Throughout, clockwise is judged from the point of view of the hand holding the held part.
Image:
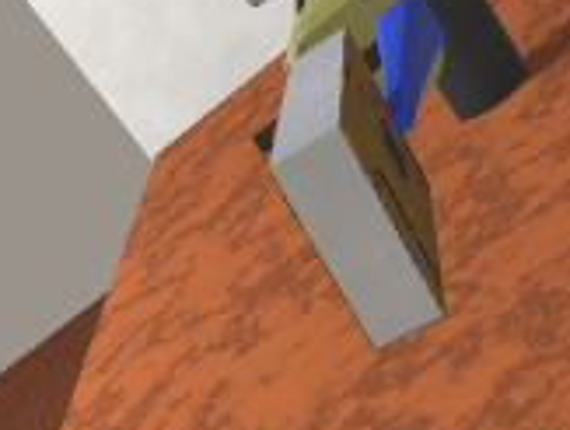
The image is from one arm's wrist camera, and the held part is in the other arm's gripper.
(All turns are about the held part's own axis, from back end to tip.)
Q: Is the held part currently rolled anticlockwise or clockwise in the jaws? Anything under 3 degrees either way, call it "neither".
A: Anticlockwise
